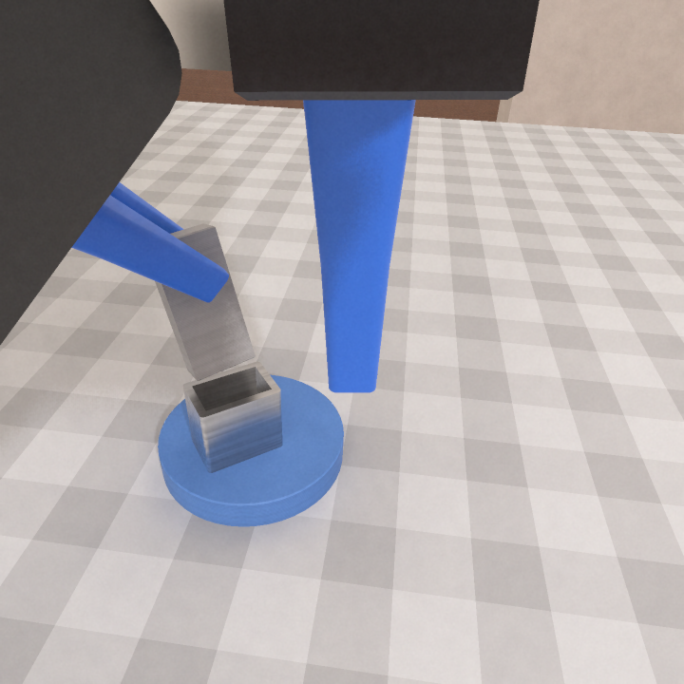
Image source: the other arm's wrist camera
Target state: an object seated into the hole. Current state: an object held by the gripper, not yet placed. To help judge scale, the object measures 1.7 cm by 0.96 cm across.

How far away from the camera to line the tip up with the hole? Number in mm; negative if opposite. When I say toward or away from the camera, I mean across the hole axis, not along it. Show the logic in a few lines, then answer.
Tip at (221, 364), hole at (231, 387)
Gap along the axis ≈ 6.2 mm
Pushed straight in, it lands at (223, 382)
Its miss has a component of 6.5 px further from the camera
Scale that way ≈ 2.25 px/mm
Offset = 6.5 / 2.25 = 2.9 mm
=> -2.9
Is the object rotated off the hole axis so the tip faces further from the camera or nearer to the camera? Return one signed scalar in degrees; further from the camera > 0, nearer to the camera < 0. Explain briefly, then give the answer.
If it were straight, the object would be seen about 53° from end-on
It's seen about 68° from end-on
Its back end leans 68 - 53 = 15° further from the camera, so its tip points nearer to the camera
=> -15
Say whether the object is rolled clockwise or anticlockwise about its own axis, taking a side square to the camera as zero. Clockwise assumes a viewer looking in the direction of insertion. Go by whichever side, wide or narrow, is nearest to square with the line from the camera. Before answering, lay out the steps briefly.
Across its tip, its midline runs from (192, 376) to (249, 352)
Square to the camera, that would run from (191, 374) to (251, 354)
So it's rolled about 11° anticlockwise
=> anticlockwise
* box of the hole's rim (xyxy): [191, 366, 271, 411]
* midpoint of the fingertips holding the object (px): (205, 271)
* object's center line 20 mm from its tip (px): (198, 297)
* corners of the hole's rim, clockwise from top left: (191, 386), (255, 366), (271, 389), (205, 411)
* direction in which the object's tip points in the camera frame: [0.21, 0.90, 0.39]
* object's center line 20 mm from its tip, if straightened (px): (214, 302)
